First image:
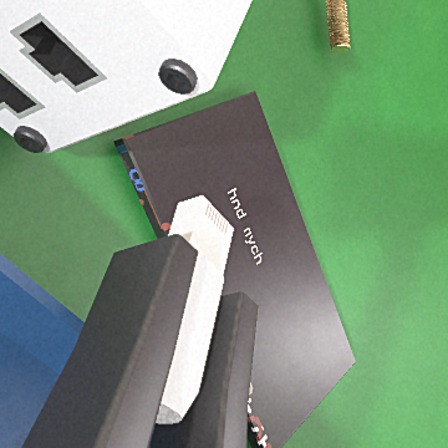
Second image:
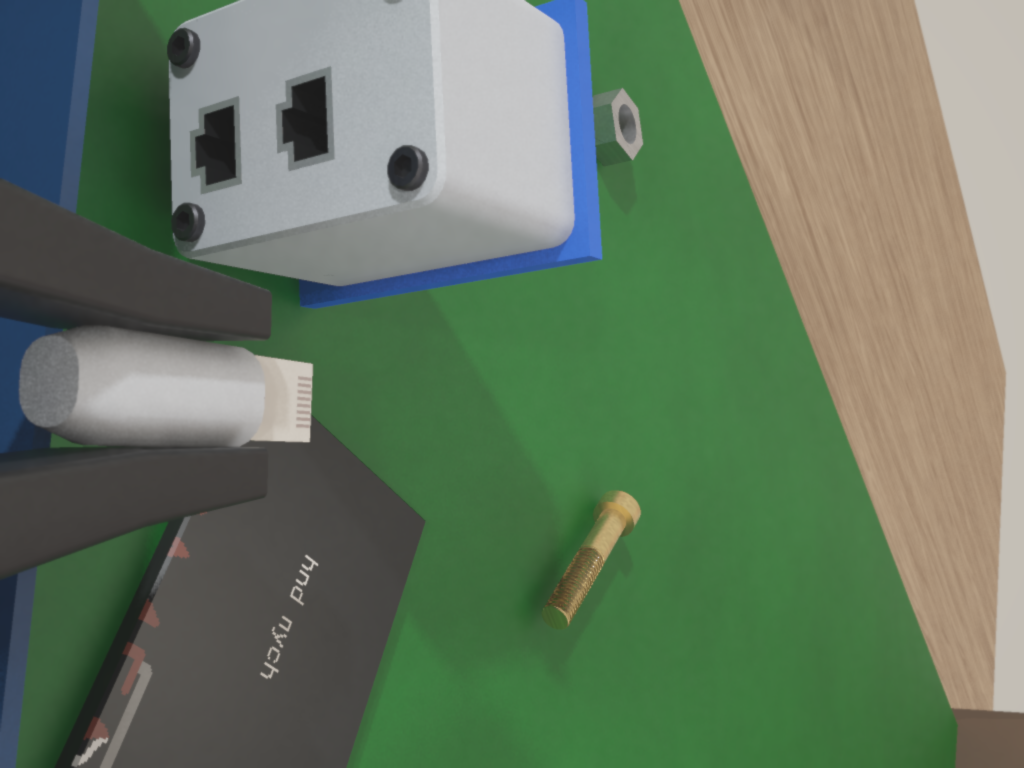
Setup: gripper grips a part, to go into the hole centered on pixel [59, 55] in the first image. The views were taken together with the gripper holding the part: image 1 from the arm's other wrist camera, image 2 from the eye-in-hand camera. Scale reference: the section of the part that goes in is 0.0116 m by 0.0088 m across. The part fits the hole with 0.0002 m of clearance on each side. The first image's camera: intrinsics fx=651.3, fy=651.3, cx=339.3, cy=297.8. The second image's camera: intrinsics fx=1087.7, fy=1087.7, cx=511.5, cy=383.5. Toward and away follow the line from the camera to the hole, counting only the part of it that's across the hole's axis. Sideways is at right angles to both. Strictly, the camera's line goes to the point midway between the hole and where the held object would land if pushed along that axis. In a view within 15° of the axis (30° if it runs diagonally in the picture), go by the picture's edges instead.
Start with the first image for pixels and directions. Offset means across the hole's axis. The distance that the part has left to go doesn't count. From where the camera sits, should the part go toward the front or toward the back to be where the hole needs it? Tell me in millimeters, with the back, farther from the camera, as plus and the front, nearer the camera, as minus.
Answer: -22.9 mm

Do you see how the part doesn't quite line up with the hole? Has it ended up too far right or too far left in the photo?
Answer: It's ended up too far right.

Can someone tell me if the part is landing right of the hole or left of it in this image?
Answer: It's landing right of it.

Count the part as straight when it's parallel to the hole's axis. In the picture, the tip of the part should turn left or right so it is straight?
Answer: right

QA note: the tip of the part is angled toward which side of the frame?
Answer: Left

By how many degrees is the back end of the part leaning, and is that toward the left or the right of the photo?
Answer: 4.2°, toward the right.

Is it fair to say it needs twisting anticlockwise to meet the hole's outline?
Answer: Yes

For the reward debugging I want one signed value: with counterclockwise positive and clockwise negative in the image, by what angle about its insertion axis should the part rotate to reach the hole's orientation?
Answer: 5.0°

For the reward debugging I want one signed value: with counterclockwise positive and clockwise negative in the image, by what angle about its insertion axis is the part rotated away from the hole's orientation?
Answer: -5.0°

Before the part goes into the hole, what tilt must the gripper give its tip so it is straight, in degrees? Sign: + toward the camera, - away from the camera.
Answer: +8.7°

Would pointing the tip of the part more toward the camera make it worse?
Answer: No

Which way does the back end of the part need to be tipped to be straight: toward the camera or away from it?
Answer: The back end needs to be tipped away from the camera.
